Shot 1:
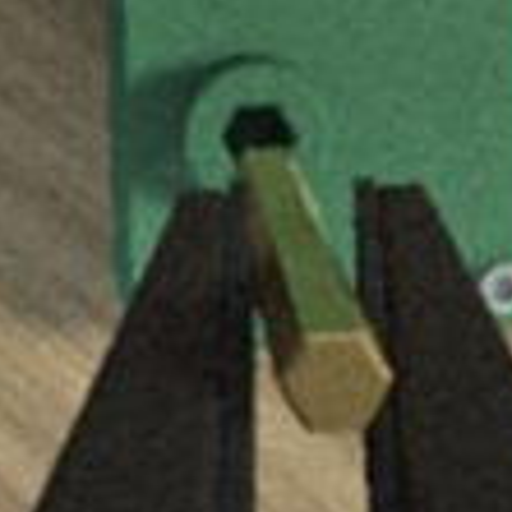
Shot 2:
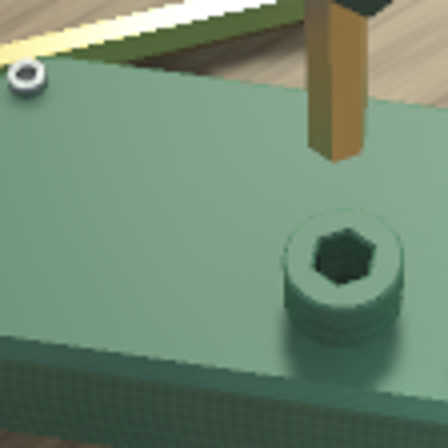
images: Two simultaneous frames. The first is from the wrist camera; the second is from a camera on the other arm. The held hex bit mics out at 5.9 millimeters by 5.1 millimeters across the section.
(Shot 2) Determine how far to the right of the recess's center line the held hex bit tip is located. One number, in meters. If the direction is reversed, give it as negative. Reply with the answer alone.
-0.001
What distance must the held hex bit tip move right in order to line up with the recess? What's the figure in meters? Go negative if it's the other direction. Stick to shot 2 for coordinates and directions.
0.001
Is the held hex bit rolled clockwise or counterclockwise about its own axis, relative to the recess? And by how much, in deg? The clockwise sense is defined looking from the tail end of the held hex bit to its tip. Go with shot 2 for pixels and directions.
0 degrees
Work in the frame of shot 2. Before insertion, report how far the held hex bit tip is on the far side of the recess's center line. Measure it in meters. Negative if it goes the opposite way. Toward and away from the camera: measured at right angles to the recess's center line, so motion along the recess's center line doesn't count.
0.000
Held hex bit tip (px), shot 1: (264,181)
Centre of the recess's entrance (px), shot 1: (256,139)
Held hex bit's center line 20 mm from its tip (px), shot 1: (287,246)
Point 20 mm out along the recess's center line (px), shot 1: (272,191)
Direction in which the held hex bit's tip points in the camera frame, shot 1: [-0.12, -0.05, 0.99]
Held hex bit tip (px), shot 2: (337,140)
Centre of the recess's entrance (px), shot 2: (343,257)
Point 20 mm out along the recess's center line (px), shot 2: (343,127)
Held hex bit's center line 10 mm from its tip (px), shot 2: (337,64)
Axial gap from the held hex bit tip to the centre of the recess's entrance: 0.019 m
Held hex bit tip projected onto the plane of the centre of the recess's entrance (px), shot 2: (338,260)
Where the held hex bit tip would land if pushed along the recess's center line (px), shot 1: (250,134)
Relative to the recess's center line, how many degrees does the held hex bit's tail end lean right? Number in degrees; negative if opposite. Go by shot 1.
0
